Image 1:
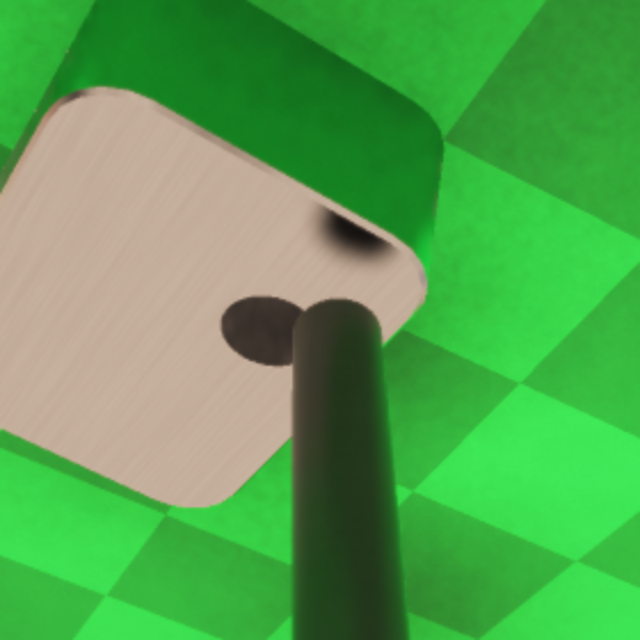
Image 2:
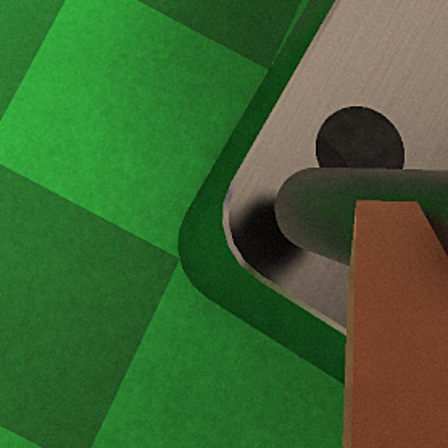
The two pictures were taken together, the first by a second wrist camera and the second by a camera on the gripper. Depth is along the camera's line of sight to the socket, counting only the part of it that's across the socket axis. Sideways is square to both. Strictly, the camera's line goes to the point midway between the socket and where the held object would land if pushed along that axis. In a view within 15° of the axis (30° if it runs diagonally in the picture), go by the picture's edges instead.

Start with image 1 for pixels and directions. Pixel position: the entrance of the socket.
[269, 332]

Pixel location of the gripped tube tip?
[337, 336]

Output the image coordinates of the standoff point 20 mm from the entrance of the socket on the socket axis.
[246, 431]

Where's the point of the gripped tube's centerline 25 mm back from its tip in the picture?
[342, 448]

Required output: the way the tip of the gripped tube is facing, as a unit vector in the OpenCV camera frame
[-0.01, -0.60, 0.80]

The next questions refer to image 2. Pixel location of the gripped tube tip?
[316, 208]

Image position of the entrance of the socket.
[360, 151]

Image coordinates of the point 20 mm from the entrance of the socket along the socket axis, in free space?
[409, 124]

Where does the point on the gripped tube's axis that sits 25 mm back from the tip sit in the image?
[351, 215]

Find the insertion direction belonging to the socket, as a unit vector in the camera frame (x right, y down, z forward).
[-0.16, 0.26, 0.95]

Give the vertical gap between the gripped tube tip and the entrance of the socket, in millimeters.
10.6

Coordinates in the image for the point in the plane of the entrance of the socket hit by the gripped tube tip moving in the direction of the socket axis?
[294, 219]

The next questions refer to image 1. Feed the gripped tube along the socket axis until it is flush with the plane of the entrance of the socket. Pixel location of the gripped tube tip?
[346, 284]

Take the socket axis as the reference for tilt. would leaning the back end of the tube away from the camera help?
yes

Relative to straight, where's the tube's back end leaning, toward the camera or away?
It's leaning toward the camera.

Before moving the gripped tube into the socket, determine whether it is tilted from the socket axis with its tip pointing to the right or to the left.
Left

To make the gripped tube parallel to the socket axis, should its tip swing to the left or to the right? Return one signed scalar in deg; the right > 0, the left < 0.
7

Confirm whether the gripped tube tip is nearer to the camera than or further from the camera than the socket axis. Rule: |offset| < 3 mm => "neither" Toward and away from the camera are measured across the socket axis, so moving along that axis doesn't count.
Nearer

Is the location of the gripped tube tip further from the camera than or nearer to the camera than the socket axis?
Nearer

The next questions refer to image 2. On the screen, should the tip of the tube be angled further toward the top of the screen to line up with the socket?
No

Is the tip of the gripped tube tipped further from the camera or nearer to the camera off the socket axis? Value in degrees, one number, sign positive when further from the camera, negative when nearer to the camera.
13

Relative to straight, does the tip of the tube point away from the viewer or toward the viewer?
away
